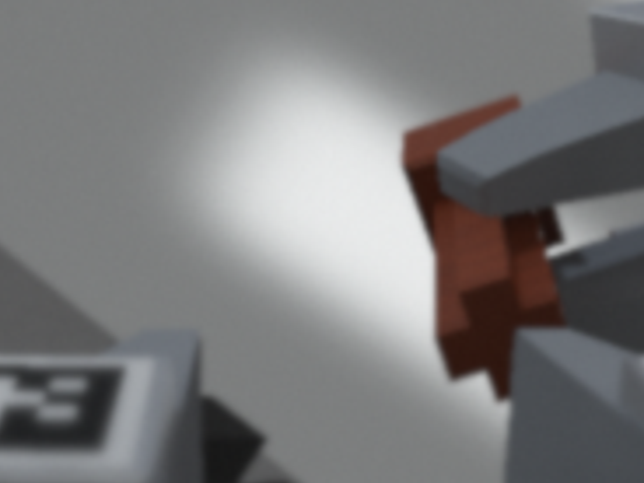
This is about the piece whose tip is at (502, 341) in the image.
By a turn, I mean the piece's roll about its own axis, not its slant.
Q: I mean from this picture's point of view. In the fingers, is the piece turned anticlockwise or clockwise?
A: Anticlockwise
